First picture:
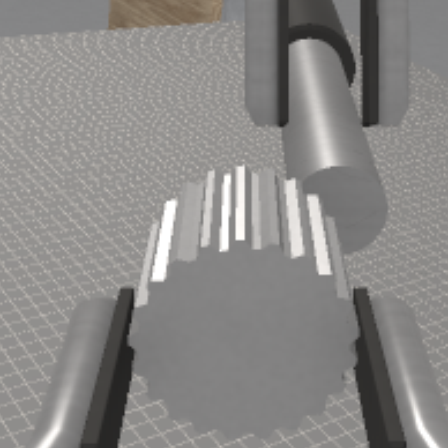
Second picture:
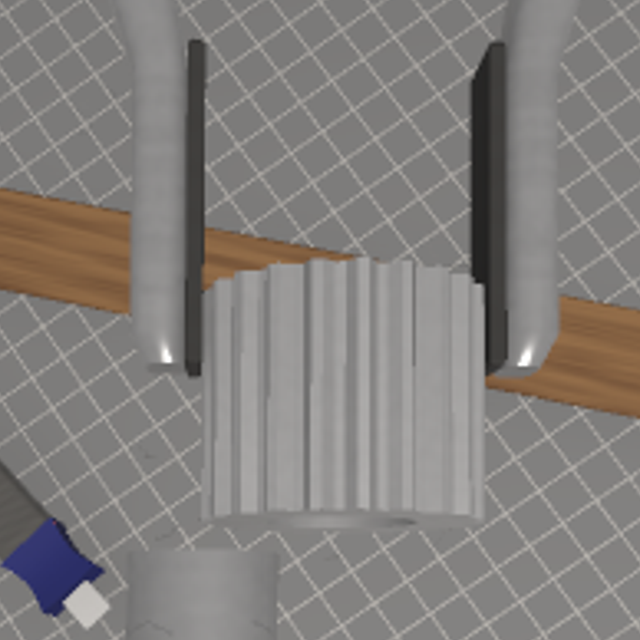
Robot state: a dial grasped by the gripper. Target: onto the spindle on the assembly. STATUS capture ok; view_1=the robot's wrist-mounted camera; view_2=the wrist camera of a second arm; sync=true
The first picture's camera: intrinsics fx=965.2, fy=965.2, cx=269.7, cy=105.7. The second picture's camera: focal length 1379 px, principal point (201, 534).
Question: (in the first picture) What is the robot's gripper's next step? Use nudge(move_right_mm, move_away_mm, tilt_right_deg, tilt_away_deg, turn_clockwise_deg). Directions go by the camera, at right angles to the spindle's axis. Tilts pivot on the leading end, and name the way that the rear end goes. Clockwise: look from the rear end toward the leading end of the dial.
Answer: nudge(8.7, -2.3, 0, 0, 0)
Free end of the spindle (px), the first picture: (338, 211)
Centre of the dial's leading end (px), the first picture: (244, 256)
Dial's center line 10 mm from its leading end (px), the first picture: (244, 316)
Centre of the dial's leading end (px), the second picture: (341, 522)
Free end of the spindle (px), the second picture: (202, 553)
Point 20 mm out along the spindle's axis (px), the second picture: (205, 217)
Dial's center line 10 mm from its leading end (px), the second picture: (341, 359)
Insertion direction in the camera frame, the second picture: [-0.01, 1.00, -0.08]
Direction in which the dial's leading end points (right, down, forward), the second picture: [-0.01, 1.00, -0.08]
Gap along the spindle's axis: 2 mm
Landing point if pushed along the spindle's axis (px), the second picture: (341, 558)
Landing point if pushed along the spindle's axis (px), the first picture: (244, 244)
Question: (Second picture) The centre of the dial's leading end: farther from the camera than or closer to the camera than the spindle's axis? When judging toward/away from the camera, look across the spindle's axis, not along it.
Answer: Farther
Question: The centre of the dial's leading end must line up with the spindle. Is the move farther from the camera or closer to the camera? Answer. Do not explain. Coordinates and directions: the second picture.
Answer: Closer
